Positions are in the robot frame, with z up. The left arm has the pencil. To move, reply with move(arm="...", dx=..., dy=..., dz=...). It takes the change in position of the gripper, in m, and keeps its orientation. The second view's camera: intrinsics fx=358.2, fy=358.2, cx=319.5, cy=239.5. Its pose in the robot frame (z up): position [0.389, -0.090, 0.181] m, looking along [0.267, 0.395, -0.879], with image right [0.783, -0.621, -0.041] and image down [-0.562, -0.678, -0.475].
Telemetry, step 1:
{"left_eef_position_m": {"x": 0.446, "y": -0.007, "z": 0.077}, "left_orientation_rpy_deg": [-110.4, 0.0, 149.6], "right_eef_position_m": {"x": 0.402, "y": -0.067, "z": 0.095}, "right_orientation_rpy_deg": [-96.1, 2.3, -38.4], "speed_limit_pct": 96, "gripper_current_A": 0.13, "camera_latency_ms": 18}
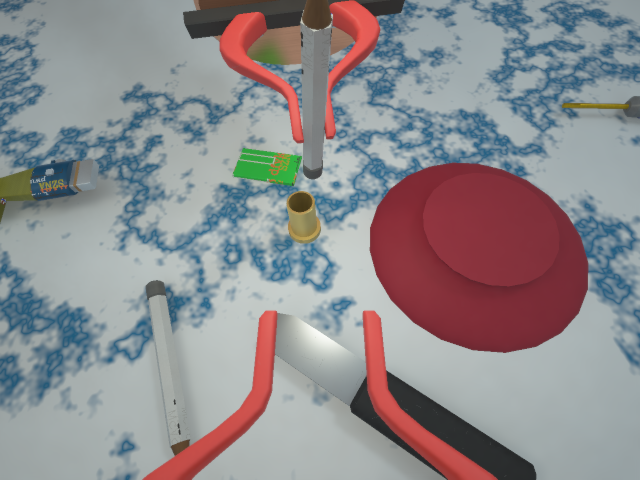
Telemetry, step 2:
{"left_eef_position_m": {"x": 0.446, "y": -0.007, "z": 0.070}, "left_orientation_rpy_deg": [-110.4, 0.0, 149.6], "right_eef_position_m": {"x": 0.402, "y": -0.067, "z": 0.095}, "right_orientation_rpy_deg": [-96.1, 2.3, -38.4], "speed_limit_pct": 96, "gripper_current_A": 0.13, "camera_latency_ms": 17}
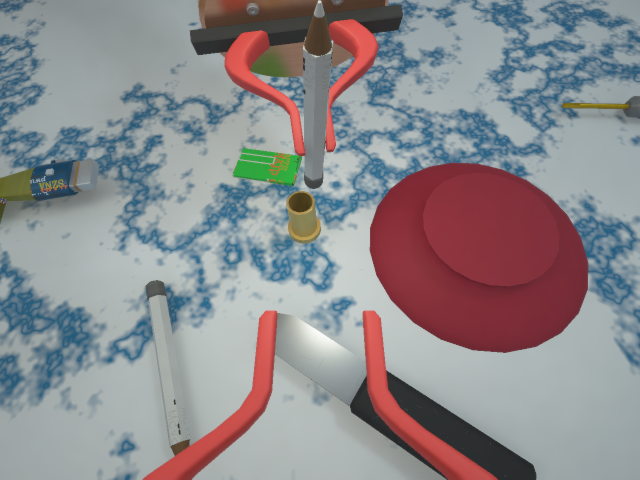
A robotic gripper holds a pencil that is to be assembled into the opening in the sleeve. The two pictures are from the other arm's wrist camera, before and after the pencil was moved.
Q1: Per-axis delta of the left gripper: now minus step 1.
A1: {"x": 0.000, "y": 0.000, "z": -0.007}
